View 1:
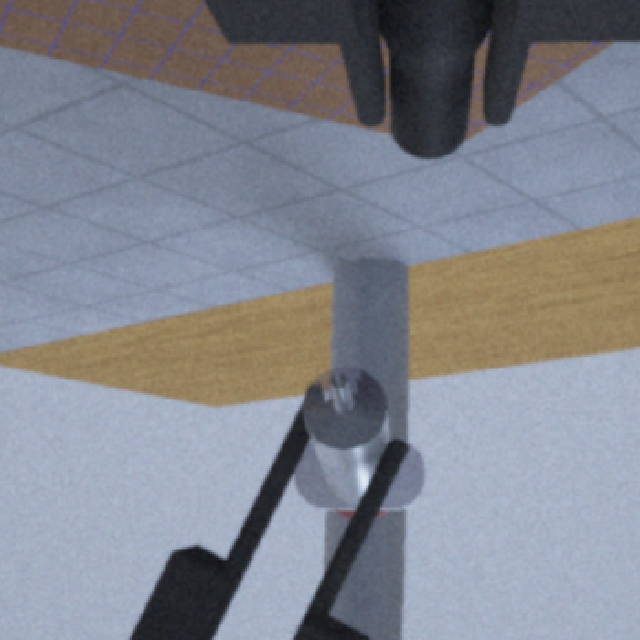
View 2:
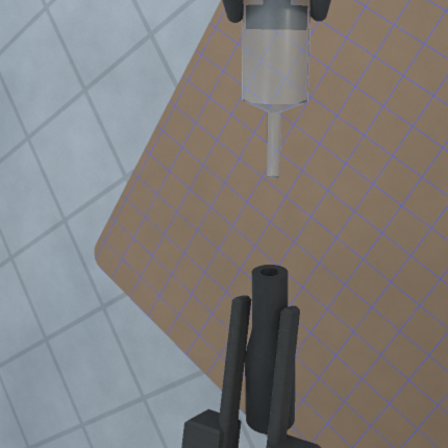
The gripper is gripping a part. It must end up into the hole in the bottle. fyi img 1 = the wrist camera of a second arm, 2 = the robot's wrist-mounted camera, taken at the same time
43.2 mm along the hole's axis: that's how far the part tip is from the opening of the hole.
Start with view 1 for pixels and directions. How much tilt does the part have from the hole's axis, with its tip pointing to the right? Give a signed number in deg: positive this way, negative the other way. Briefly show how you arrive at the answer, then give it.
Tip at (338, 380)
50 mm back along its center line: (351, 438)
If it were straight, that would be at (350, 449)
The difference has a component of 1.4 px to the right
At about 4.29 px/mm, that's 1.4 / 4.29 = 0.3 mm
Its rear end leans asin(0.3 / 50) = 0° that way
Answer: 0

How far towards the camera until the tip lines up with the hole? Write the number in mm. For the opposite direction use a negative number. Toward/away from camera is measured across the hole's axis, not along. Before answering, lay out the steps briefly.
View 1: tip at (338, 380), hole at (429, 125)
View 2: tip at (273, 177), hole at (269, 272)
Let g be the gap along the axis, d the offset away from view 1's camera, and s the offset to the right in view 1
s ≈ -17.9 mm
In view 1 it looks 47.8 mm out along the axis: 0.53 g - 0.84 d - 0.08 s = 47.8
In view 2 it looks 25.5 mm out along the axis: 0.91 g + 0.36 d + 0.22 s = 25.5
Solving: g = 43.4 mm, d = -27.8 mm
Answer: -27.8

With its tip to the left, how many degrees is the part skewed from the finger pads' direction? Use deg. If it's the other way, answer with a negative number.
-2

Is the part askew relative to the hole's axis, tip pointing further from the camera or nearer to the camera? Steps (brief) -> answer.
Tip at (338, 380)
50 mm back along its center line: (351, 438)
If it were straight, that would be at (350, 449)
The difference has a component of 11.0 px further from the camera
At about 4.14 px/mm, that's 11.0 / 4.14 = 2.7 mm
Its rear end leans asin(2.7 / 50) = 3° that way, so its tip points nearer to the camera
Answer: nearer
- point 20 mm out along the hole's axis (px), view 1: (426, 186)
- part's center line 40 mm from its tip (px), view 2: (276, 27)
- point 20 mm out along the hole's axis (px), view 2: (269, 216)
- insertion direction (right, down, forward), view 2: [0.01, 0.97, 0.24]
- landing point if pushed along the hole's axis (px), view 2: (273, 320)
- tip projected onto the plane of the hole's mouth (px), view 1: (322, 288)
